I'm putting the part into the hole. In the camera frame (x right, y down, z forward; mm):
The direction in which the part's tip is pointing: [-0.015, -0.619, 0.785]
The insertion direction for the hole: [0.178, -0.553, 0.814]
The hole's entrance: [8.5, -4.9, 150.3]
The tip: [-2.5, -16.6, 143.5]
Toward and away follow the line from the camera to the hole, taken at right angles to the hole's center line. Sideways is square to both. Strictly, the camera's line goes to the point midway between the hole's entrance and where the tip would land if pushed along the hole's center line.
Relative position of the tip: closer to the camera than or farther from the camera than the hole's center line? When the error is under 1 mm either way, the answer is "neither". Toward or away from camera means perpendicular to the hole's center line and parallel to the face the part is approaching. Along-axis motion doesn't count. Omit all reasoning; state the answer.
closer

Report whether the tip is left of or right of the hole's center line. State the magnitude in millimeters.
left, 14.1 mm

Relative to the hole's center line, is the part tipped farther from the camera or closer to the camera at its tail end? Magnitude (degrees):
farther, 1 degree

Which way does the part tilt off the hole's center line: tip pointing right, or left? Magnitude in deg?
left, 12 degrees
